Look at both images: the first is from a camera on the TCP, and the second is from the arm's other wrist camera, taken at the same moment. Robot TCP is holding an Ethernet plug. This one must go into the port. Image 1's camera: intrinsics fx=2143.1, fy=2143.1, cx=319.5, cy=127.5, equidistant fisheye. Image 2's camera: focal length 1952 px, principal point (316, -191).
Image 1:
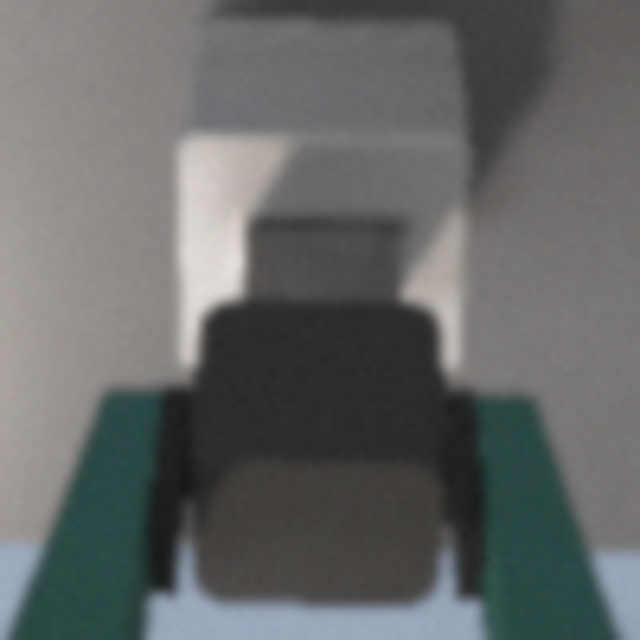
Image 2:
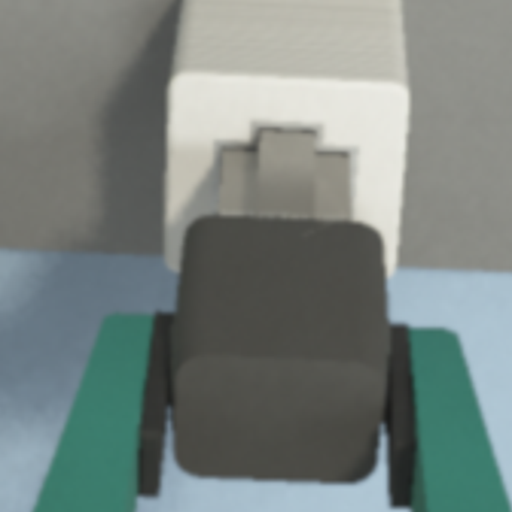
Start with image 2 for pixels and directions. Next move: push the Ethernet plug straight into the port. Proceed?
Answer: Yes. It's lined up and straight, so guide it straight in.
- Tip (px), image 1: (321, 262)
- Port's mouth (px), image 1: (322, 261)
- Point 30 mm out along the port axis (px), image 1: (319, 495)
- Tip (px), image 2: (284, 182)
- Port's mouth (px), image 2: (284, 181)
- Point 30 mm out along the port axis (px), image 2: (277, 385)
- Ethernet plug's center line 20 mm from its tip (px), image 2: (281, 310)
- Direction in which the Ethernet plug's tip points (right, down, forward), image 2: [0.00, -0.35, 0.94]
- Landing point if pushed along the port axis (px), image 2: (284, 181)
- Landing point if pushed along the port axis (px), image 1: (321, 261)
